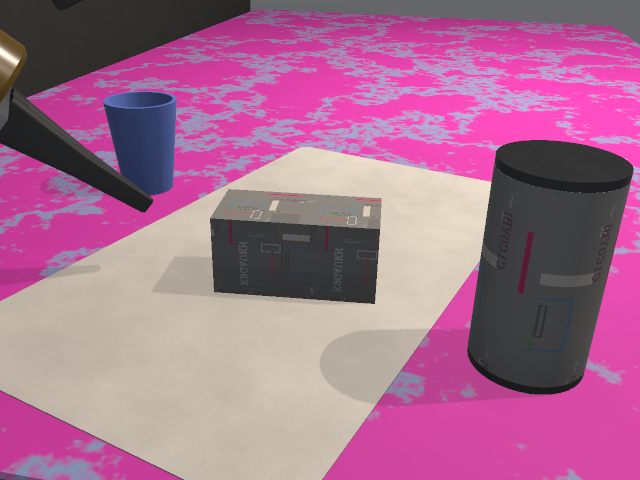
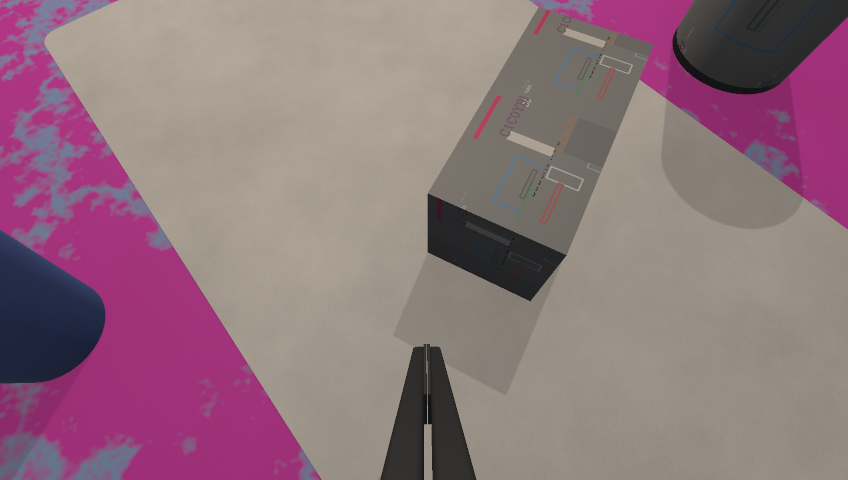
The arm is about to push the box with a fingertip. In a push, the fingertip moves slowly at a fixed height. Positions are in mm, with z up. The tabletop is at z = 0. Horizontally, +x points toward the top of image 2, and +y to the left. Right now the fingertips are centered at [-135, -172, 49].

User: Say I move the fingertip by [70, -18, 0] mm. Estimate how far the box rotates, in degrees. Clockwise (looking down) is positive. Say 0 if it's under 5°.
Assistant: 8
